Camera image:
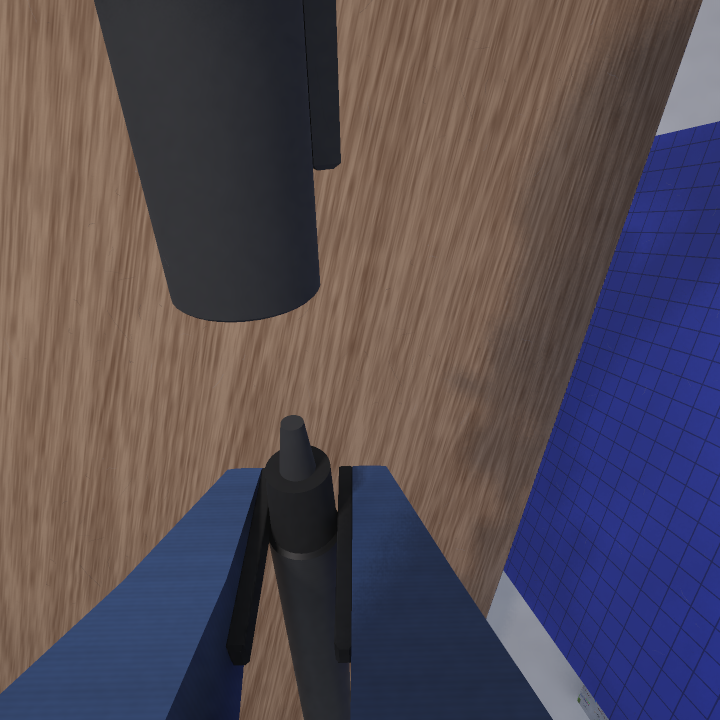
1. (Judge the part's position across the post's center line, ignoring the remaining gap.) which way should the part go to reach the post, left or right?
right
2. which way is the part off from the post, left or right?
left
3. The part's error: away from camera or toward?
Toward the camera.
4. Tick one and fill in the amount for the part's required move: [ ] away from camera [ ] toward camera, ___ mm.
Away from camera, 3.4 mm
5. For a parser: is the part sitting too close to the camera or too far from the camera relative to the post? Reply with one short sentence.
It is too close to the camera.
